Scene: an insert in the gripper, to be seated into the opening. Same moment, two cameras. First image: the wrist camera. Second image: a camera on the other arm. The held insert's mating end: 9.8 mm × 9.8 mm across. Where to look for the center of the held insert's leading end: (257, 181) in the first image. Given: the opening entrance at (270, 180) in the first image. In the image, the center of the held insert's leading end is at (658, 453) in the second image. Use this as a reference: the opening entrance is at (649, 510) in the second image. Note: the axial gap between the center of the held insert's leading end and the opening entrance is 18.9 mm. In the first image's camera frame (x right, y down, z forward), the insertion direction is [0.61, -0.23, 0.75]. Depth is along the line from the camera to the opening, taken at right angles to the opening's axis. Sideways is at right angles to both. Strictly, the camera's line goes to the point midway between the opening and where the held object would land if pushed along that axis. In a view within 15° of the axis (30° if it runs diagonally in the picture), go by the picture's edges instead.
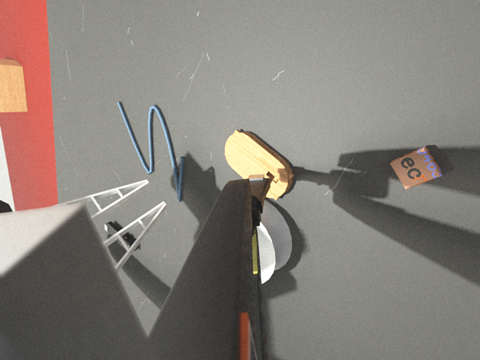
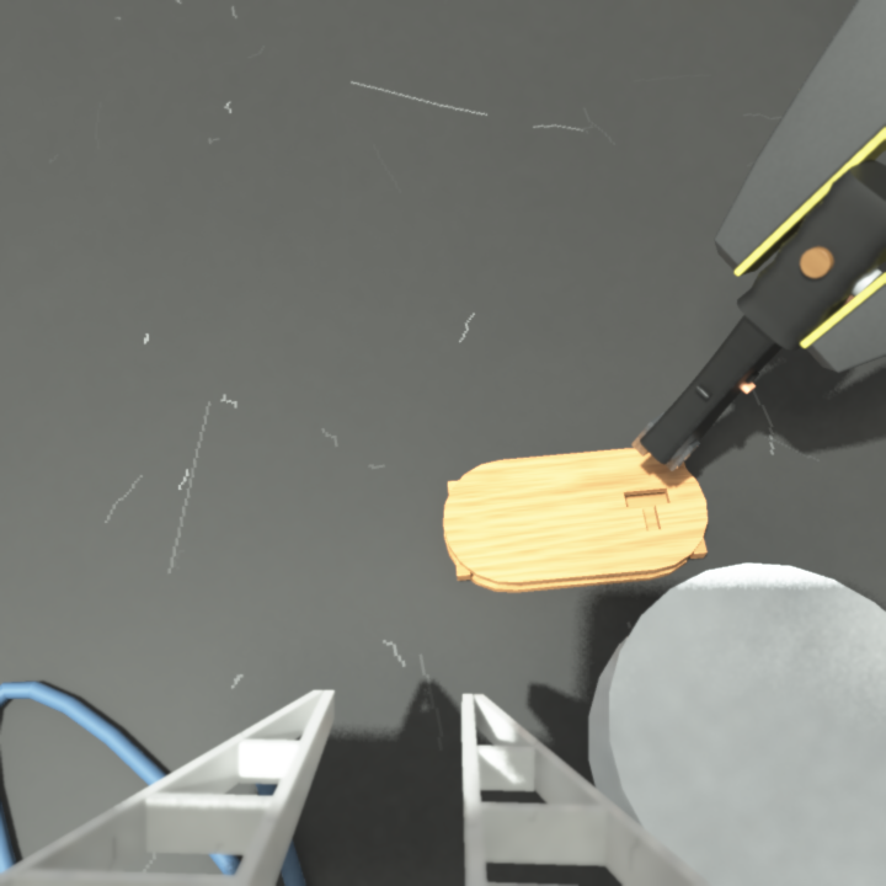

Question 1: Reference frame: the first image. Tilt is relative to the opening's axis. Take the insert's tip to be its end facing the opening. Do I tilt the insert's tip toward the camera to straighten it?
Yes.
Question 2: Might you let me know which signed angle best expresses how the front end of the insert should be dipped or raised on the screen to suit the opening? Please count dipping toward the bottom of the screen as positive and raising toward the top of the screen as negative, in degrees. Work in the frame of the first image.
+15°
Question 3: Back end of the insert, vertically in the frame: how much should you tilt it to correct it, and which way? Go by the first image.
15°, up
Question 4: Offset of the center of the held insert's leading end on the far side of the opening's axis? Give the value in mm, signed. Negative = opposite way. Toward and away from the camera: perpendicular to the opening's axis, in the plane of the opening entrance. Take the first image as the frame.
-4.0
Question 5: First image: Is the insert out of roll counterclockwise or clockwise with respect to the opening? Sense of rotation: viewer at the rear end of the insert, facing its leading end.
Counterclockwise
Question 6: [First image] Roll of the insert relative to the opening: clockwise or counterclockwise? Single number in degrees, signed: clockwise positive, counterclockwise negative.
-37
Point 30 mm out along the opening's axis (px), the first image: (245, 191)
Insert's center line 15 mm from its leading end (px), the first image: (254, 189)
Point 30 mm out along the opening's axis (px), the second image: (677, 449)
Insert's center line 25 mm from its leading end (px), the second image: (726, 375)
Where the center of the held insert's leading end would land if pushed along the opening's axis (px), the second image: (642, 491)
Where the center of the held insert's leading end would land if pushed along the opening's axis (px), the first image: (272, 174)
